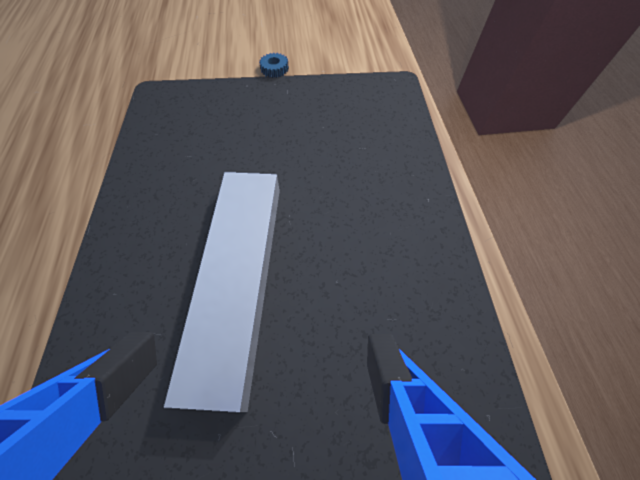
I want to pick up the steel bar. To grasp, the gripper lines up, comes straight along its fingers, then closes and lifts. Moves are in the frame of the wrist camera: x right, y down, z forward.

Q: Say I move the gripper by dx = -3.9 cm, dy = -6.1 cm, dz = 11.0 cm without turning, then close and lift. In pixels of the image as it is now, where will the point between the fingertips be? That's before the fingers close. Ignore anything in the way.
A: (236, 212)

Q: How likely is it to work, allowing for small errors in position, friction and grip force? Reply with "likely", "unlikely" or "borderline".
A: unlikely

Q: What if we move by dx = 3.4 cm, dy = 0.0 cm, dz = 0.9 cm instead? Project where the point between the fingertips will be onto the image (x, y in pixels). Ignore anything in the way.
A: (349, 341)

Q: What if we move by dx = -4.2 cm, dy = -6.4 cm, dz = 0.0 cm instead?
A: (149, 178)

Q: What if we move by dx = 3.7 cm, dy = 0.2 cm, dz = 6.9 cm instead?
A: (345, 312)

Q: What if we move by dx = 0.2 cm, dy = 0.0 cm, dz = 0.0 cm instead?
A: (267, 349)
